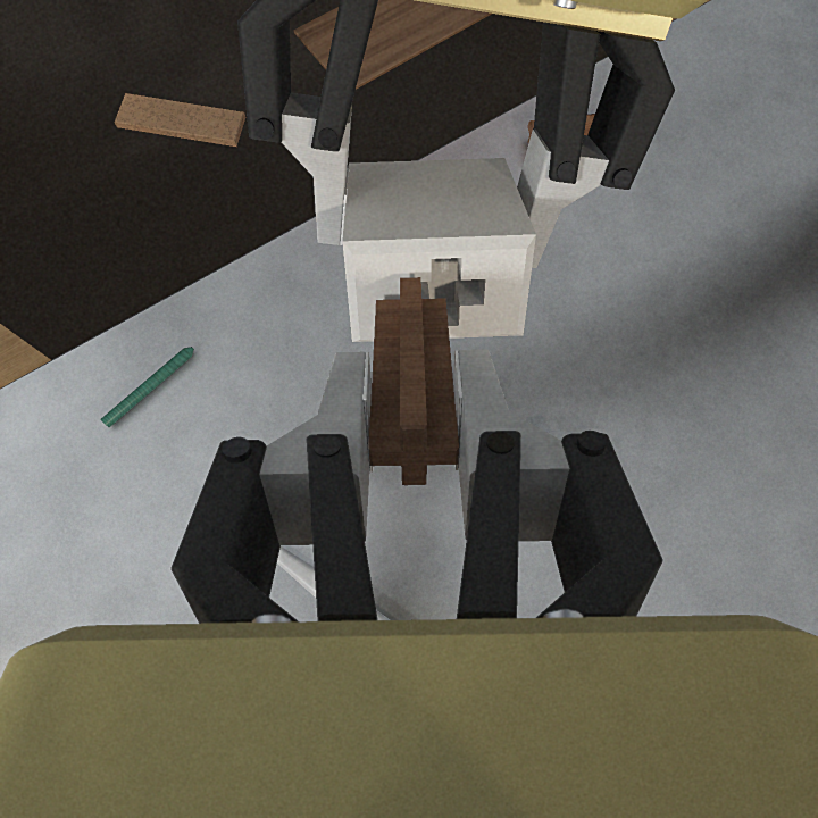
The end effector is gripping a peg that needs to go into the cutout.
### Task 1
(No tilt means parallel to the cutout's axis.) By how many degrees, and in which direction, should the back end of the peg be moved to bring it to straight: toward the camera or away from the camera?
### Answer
2°, toward the camera
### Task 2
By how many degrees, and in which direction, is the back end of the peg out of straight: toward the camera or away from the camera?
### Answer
2°, away from the camera
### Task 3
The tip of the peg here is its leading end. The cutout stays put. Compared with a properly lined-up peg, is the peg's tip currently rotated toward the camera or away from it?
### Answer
The tip is rotated 2° toward the camera.
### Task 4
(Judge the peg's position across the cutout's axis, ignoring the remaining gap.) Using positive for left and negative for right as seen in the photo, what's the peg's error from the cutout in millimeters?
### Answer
+8.9 mm
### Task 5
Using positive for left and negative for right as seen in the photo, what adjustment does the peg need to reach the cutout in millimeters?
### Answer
-8.9 mm
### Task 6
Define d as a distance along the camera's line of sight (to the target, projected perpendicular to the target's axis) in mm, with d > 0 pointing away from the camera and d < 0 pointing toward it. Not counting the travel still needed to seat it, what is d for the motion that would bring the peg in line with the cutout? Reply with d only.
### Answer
-1.0
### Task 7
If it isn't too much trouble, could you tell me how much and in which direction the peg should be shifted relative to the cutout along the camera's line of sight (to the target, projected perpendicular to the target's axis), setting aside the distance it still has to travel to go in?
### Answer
1.0 mm toward the camera
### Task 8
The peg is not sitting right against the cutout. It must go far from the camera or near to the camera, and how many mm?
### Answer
Near to the camera, by 1.0 mm.
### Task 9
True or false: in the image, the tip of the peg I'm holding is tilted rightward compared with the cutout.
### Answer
True
